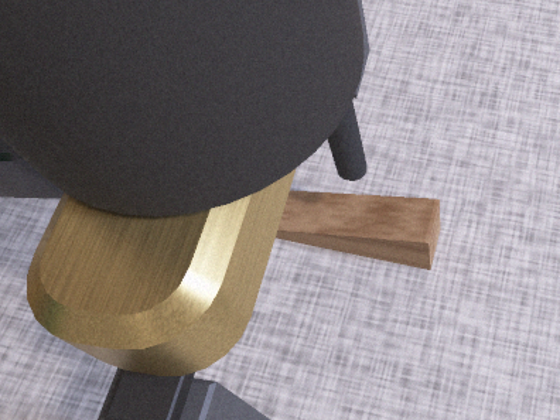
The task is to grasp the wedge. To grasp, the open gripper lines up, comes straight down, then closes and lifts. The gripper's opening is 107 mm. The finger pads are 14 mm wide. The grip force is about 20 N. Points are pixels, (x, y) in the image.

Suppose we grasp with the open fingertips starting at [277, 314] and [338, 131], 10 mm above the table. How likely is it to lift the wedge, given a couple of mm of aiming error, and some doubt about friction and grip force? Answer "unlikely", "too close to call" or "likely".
likely
